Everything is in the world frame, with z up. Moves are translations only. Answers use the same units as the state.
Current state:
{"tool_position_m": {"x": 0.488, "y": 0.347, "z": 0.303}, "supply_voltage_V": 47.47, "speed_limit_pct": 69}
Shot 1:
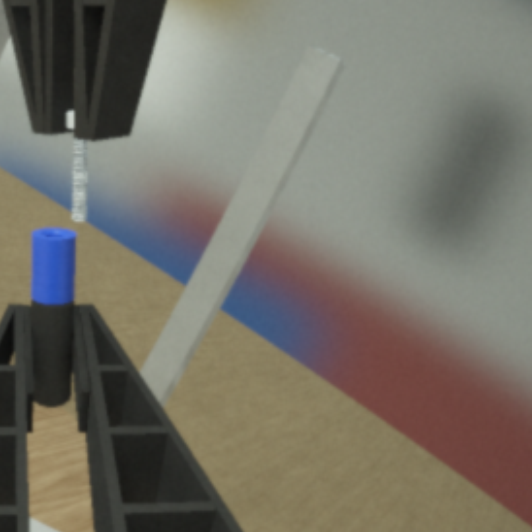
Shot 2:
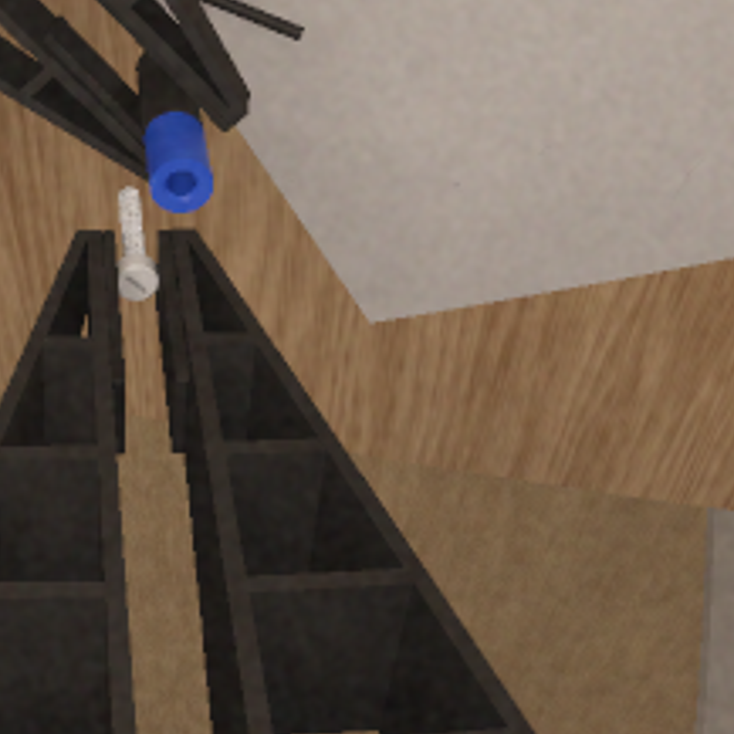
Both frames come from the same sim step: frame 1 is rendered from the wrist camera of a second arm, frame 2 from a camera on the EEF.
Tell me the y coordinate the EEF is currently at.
0.347
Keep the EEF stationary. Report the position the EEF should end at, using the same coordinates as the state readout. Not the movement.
{"x": 0.488, "y": 0.347, "z": 0.303}
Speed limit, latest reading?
69%
